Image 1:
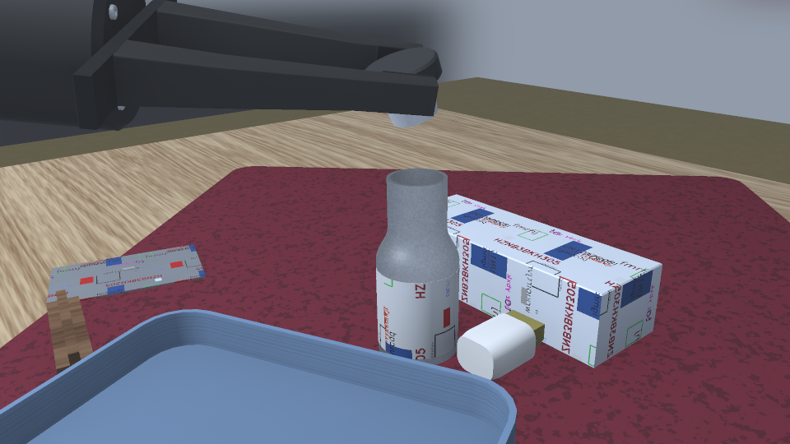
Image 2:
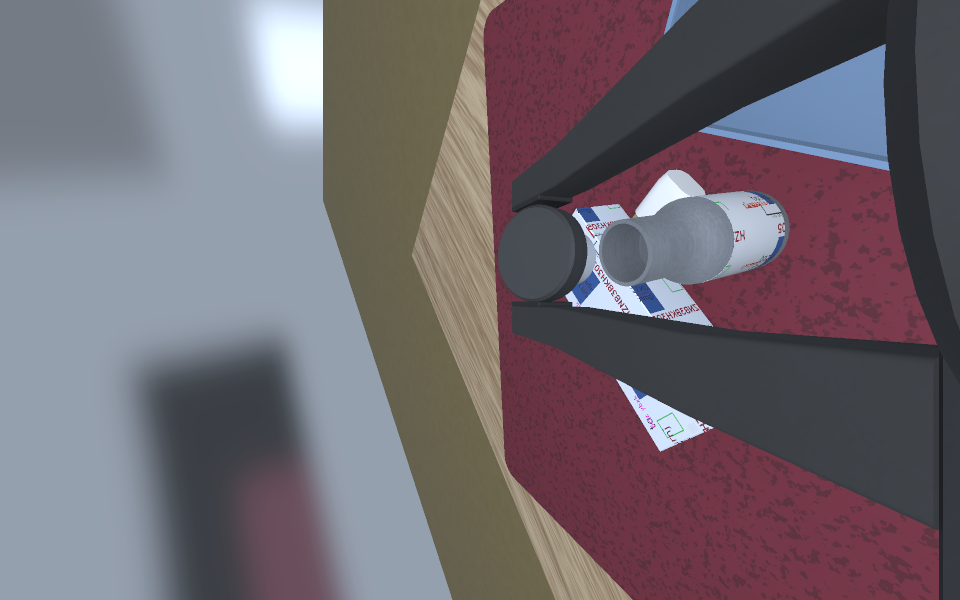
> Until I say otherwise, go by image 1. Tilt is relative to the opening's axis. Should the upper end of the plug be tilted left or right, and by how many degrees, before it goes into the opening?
Right, 16 degrees

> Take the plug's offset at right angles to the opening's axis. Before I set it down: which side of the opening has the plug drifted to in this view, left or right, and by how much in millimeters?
Left, 1 millimeter

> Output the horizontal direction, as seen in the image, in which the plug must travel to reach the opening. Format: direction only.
right

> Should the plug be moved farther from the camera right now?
Yes

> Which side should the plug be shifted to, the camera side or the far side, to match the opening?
The far side, 2 mm.

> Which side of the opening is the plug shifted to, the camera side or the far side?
The camera side, 2 mm.

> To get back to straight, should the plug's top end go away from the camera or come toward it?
Away
